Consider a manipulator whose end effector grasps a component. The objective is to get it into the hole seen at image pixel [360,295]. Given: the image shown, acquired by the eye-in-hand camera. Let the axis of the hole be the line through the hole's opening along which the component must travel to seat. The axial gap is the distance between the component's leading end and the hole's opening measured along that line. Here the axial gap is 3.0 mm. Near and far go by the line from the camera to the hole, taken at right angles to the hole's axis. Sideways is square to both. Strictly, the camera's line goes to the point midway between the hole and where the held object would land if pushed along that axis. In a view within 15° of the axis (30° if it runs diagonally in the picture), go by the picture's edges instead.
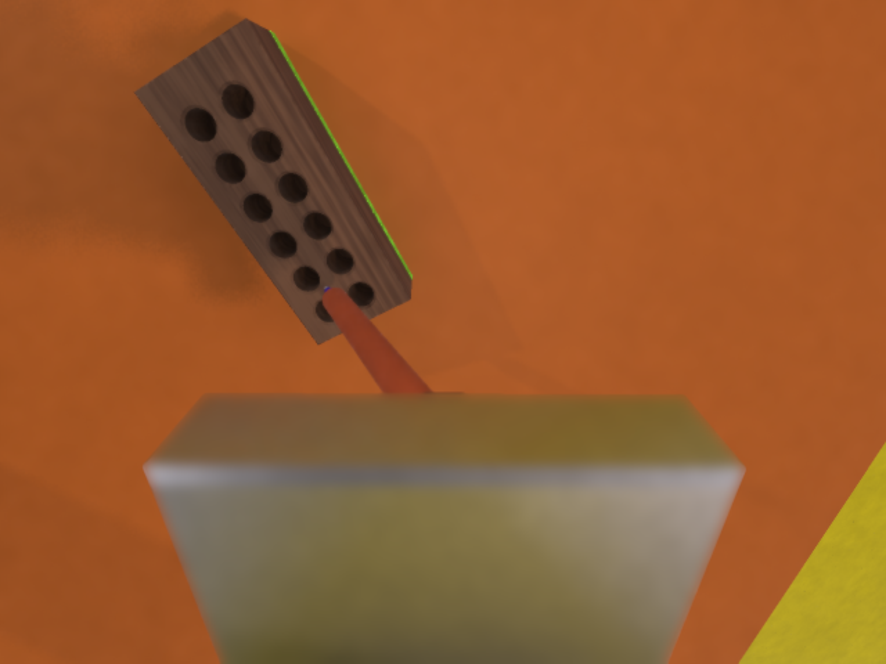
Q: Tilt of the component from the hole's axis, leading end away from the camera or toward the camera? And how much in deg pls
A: Away, 14°
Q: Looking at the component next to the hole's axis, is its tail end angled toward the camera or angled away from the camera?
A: Toward
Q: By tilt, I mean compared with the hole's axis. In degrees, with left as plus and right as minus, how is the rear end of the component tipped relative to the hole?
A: -20°
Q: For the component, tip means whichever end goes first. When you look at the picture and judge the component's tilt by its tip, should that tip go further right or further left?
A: The tip should go further right.
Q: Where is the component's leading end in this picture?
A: (325, 287)
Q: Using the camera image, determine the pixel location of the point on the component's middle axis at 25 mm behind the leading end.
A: (340, 307)
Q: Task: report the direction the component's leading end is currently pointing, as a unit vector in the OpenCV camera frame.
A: [-0.44, -0.36, 0.82]
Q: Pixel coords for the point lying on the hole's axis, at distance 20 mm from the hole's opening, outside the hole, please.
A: (354, 314)
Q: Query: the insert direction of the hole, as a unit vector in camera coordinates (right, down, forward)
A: [-0.04, -0.44, 0.90]
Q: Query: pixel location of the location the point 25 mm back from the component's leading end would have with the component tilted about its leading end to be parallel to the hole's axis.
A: (312, 312)
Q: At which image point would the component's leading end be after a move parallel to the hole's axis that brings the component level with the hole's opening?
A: (327, 285)
